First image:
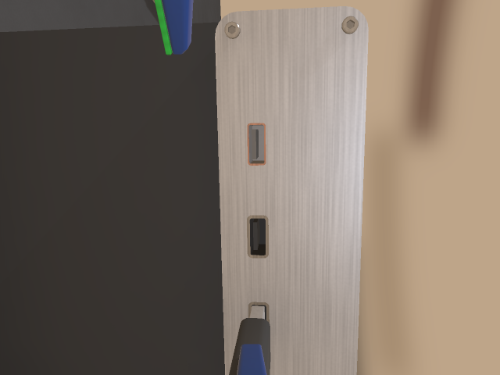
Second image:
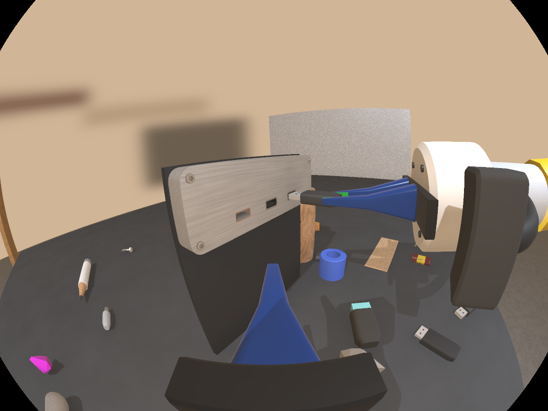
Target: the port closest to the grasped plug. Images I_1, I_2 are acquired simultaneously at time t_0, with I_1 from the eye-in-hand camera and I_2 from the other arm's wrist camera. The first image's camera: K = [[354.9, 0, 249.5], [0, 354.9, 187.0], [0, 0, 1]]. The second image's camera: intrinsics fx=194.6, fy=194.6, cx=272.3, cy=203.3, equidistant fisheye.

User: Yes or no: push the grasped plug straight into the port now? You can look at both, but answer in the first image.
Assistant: Yes. It's lined up and straight, so guide it straight in.
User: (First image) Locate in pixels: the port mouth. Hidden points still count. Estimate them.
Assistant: (258, 322)
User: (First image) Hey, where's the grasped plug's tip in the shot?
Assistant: (258, 321)
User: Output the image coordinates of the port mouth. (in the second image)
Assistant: (291, 194)
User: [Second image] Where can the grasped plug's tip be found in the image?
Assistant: (291, 195)
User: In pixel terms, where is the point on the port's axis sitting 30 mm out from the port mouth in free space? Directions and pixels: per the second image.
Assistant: (324, 198)
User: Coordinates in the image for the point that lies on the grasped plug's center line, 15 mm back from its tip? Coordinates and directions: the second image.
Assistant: (307, 196)
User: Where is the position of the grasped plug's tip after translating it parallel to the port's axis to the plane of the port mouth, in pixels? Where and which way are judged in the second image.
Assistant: (291, 195)
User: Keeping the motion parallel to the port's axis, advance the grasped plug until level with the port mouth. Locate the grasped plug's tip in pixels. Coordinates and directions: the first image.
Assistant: (258, 321)
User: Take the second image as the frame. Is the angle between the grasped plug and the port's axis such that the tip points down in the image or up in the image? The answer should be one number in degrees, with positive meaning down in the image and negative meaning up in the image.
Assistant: 0
